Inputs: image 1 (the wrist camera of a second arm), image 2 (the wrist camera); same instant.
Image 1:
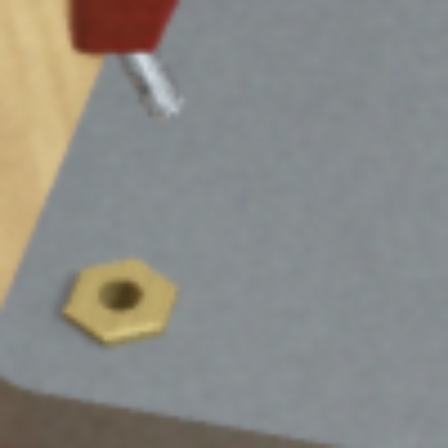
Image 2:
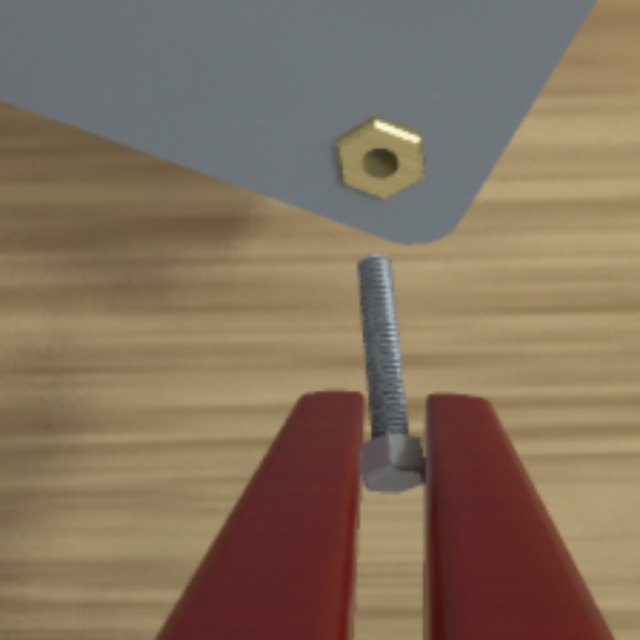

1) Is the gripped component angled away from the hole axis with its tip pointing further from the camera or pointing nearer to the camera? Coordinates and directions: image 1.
Further
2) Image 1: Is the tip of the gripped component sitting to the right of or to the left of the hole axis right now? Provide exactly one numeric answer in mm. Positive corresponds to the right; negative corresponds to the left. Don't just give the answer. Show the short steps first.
Tip at (166, 104), hole at (120, 295)
Gap along the axis ≈ 19.9 mm
Pushed straight in, it lands at (174, 288)
Its miss has a component of 54.0 px to the right
Scale that way ≈ 12.57 px/mm
Offset = 54.0 / 12.57 = 4.3 mm
So: 4.3
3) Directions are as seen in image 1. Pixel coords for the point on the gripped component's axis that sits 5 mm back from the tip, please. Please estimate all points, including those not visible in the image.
(144, 66)
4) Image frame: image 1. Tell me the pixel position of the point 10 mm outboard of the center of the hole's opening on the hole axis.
(115, 205)
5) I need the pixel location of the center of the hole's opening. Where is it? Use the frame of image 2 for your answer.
(380, 163)
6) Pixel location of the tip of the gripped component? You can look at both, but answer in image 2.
(373, 263)
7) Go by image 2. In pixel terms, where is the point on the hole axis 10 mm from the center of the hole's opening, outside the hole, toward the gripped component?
(377, 228)
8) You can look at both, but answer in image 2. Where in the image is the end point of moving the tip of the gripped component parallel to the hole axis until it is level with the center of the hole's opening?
(380, 126)
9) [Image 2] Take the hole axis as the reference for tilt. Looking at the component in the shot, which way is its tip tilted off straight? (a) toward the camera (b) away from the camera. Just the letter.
a
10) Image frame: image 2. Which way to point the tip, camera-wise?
Away from the camera.
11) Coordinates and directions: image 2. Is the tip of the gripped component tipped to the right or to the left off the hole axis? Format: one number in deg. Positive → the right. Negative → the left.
-7
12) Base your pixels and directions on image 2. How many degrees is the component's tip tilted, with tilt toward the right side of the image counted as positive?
-7°
